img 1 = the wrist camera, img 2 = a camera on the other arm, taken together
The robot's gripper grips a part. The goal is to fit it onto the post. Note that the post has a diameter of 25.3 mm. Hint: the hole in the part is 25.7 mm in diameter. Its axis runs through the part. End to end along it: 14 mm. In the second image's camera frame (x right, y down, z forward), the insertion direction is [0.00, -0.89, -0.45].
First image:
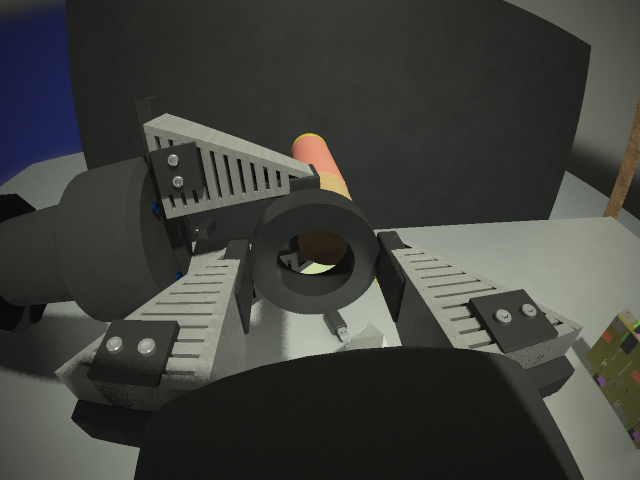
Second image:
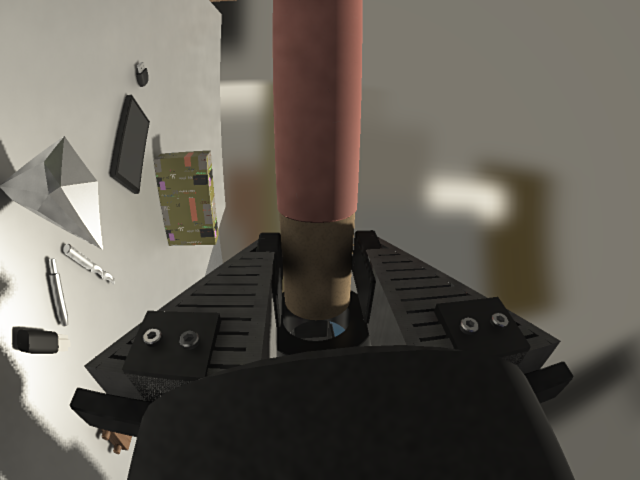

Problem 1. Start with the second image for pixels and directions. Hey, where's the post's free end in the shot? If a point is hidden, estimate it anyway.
(317, 298)

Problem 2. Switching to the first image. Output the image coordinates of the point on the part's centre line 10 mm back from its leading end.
(314, 259)

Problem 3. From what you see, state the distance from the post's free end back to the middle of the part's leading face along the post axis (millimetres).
2.6 mm

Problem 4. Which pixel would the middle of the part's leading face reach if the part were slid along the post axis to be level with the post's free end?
(311, 241)

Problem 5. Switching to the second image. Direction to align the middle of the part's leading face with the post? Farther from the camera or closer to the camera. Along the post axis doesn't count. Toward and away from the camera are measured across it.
Farther

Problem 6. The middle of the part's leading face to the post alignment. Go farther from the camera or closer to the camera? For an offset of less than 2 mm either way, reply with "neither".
Farther

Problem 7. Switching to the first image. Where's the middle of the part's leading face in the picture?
(312, 244)

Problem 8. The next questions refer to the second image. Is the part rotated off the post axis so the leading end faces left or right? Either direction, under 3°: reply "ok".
ok

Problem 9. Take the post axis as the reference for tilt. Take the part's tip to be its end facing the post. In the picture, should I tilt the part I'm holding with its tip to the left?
No

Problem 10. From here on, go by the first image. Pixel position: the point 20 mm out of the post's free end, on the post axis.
(340, 269)

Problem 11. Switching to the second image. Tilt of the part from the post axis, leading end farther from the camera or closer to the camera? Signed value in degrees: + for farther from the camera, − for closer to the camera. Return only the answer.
-1

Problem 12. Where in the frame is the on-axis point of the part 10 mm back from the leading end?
(317, 334)

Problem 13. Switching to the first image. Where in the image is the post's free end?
(331, 237)

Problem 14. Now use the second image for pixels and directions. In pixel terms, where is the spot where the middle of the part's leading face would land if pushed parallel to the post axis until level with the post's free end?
(316, 311)

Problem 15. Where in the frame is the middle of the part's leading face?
(316, 316)

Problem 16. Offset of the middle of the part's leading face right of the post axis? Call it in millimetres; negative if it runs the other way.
-0.2

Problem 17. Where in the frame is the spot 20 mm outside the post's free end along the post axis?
(317, 335)

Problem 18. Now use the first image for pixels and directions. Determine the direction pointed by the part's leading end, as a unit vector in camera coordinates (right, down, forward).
[-0.10, -0.48, 0.87]
